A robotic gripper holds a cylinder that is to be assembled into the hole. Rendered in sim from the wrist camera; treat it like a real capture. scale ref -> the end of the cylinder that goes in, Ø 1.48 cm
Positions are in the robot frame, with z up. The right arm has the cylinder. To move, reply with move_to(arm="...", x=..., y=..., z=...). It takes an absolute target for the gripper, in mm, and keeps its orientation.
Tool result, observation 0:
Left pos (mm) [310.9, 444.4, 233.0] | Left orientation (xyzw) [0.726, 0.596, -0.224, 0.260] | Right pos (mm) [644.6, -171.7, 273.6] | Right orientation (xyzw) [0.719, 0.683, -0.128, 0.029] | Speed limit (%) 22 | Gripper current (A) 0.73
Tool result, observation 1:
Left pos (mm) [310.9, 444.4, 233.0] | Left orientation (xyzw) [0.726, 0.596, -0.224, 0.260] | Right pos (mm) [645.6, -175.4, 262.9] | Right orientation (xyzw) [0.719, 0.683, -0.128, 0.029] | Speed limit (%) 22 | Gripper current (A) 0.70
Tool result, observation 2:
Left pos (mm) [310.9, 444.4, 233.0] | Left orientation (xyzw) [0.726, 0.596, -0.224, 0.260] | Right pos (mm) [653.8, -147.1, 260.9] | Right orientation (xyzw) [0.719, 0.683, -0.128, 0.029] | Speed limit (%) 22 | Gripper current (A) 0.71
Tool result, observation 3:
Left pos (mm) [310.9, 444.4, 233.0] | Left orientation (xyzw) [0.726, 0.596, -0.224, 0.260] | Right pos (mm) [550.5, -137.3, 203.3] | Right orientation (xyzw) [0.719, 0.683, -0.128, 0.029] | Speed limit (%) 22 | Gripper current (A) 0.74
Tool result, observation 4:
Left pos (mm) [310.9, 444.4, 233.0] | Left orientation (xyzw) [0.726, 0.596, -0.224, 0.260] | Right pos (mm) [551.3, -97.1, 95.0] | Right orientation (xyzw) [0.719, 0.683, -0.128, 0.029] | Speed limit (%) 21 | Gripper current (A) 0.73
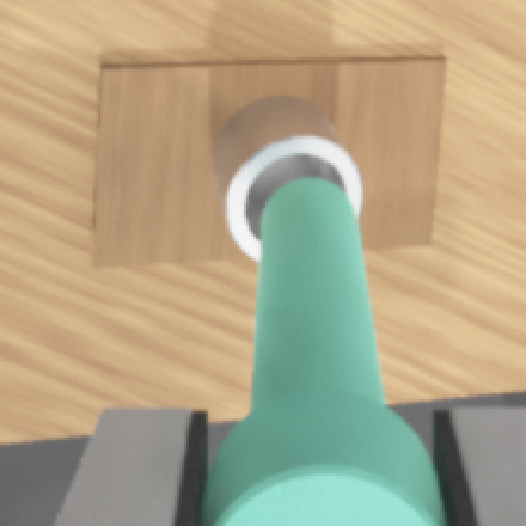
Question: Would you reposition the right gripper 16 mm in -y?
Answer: move_to(arm="right", x=551.3, y=-113.1, z=95.0)
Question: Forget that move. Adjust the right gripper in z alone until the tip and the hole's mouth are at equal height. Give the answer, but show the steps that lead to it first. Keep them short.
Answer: Now at [551.3, -97.1, 95.0]
Move by [0.0, 0.0, -10.7]
x: 551.3 + 0.0 = 551.3
y: -97.1 + 0.0 = -97.1
z: 95.0 - 10.7 = 84.3
=> move_to(arm="right", x=551.3, y=-97.1, z=84.3)
